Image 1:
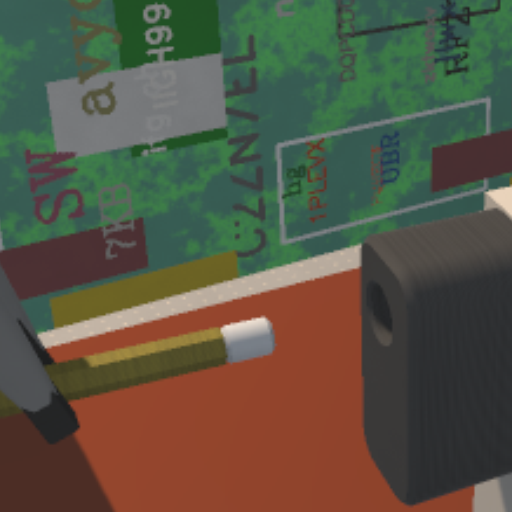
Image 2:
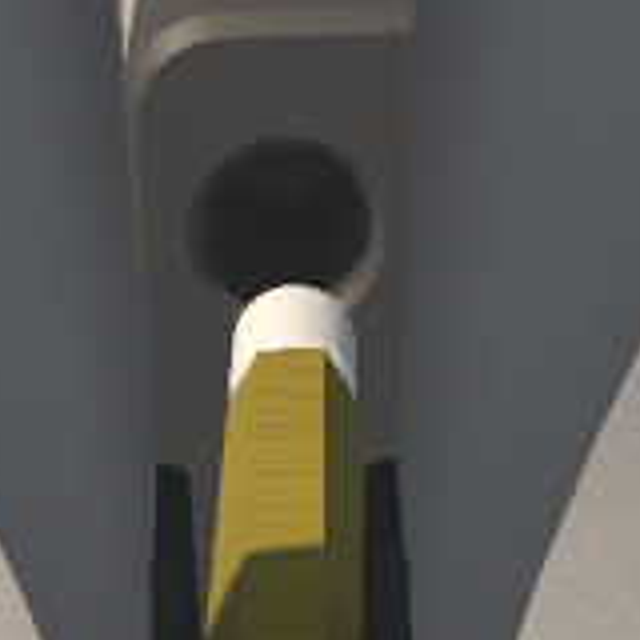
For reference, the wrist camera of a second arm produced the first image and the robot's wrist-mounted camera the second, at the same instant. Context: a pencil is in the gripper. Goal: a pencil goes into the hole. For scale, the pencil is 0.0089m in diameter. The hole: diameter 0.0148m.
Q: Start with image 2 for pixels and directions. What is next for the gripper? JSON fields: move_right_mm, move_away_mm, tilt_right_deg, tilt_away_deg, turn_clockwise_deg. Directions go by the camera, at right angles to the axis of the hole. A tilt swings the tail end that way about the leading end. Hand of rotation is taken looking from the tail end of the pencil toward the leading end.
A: {"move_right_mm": -0.1, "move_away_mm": 1.5, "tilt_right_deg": 2, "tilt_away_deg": 0, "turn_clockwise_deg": 0}
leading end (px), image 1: [271, 334]
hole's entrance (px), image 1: [379, 313]
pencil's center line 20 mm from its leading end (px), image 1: [185, 354]
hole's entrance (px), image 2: [286, 236]
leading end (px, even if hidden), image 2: [294, 338]
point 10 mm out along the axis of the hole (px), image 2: [289, 277]
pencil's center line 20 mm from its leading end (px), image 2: [290, 454]
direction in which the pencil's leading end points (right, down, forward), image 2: [0.01, -0.54, 0.84]
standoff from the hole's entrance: 27.3 mm
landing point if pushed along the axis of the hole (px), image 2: [286, 219]
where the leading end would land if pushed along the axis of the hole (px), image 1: [379, 308]
